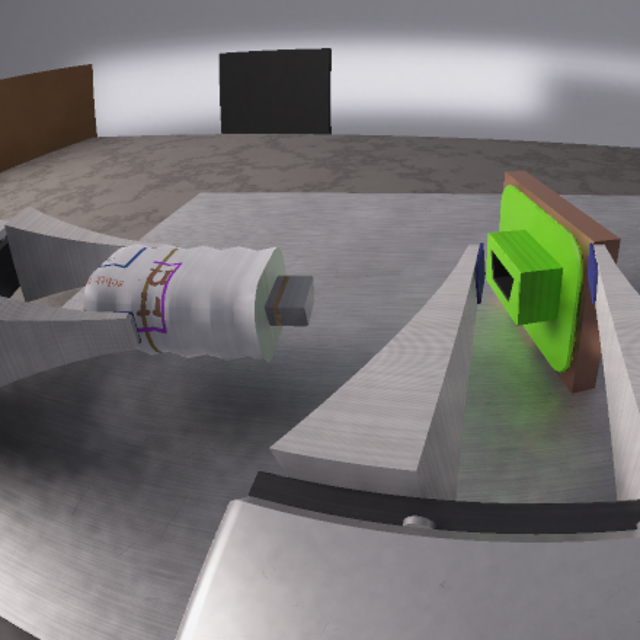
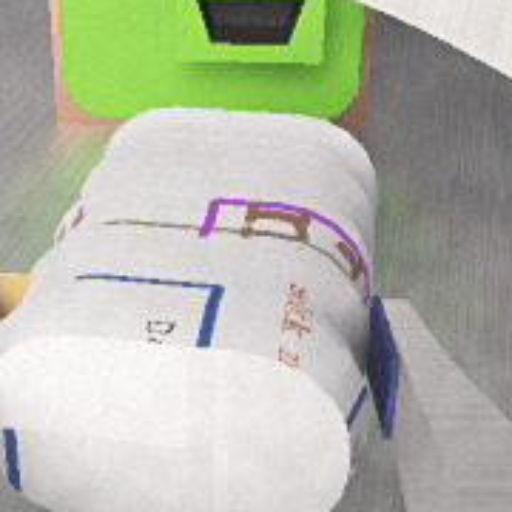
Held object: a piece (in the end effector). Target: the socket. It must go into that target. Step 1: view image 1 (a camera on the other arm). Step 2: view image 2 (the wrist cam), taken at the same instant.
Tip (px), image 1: (310, 302)
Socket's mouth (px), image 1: (500, 276)
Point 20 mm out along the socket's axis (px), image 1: (447, 282)
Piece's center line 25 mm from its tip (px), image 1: (242, 300)
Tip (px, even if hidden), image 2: (246, 159)
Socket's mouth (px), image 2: (249, 22)
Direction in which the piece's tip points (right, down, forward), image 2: [0.18, -0.44, 0.88]
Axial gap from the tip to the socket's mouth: 69 mm
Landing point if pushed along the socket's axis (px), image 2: (249, 34)
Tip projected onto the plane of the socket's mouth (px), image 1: (500, 283)
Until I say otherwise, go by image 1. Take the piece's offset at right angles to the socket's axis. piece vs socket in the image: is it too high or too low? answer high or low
low
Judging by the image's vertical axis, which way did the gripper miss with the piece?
Down
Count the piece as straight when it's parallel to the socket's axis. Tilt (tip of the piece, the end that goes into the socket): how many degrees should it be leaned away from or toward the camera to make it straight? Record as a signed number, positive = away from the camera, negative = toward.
5.0°
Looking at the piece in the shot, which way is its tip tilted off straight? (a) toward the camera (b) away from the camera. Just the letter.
a
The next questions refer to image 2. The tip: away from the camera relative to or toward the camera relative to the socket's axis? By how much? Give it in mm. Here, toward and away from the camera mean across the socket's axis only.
Away, 3 mm
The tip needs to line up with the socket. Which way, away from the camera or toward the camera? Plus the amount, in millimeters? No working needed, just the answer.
Toward, 3 mm
